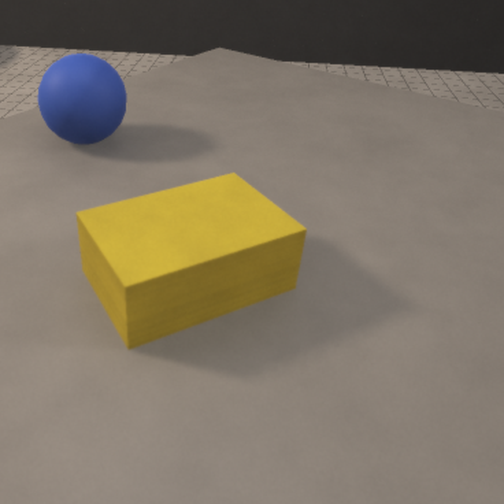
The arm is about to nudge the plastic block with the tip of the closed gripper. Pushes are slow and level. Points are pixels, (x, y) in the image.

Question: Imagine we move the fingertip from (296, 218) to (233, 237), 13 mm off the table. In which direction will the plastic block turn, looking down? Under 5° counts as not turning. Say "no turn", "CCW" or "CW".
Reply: no turn
